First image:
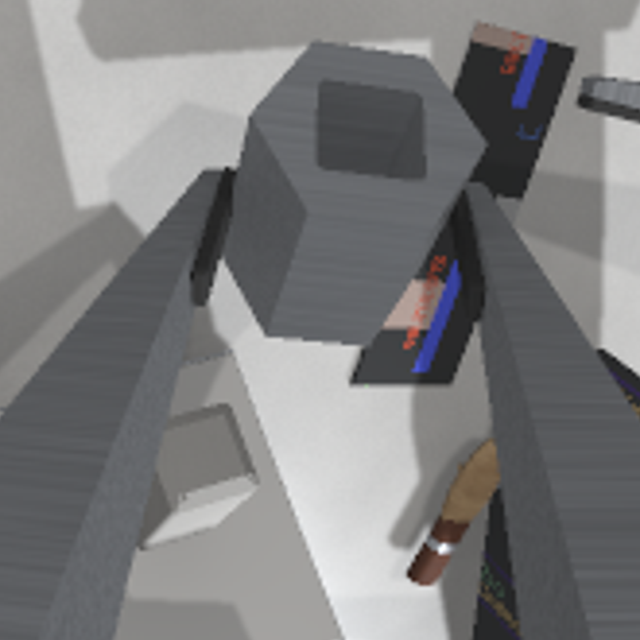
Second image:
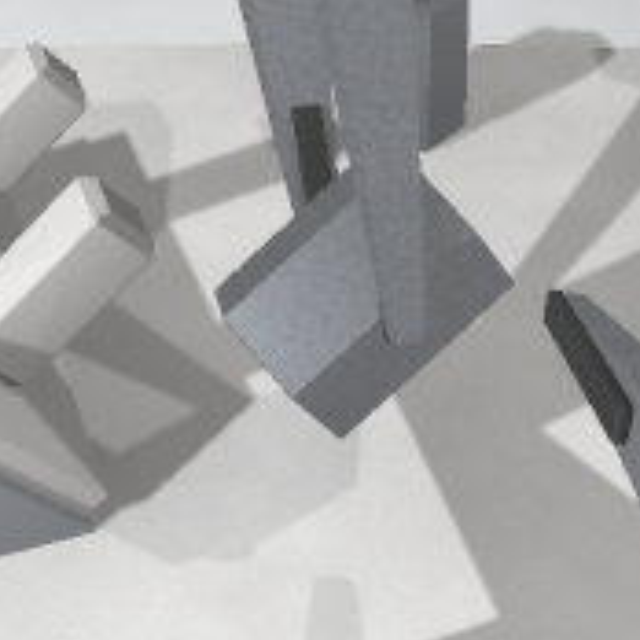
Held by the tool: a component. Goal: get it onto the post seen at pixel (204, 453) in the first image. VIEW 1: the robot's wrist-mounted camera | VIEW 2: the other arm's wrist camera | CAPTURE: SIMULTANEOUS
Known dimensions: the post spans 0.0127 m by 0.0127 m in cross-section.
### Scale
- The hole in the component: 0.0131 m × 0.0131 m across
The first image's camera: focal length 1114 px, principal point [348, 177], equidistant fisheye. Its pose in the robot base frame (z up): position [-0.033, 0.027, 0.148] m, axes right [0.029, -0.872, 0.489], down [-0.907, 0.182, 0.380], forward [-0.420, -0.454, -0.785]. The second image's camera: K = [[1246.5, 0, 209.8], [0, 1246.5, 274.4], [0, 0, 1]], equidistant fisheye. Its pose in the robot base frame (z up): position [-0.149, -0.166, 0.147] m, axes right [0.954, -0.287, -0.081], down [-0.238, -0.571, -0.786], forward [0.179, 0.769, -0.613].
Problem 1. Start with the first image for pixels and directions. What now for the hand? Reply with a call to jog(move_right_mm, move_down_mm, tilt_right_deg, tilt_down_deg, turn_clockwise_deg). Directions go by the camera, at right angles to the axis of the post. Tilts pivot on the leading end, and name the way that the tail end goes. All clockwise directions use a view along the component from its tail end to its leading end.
jog(-14.6, 29.0, 7, 3, -24)
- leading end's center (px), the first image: [318, 263]
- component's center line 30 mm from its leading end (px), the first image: [365, 143]
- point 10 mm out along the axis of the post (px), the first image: [222, 432]
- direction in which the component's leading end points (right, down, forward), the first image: [-0.21, 0.54, 0.81]
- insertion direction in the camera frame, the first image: [-0.33, 0.47, 0.82]
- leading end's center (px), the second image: [276, 364]
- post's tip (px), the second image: [123, 209]
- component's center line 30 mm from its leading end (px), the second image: [431, 223]
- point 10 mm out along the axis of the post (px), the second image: [170, 162]
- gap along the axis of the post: 2 mm
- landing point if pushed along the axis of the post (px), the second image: [266, 373]
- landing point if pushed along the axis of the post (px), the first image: [314, 268]
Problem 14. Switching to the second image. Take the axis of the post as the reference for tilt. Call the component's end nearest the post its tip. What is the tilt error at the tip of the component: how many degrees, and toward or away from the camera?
8° toward the camera
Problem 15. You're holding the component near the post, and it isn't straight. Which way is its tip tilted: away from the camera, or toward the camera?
toward
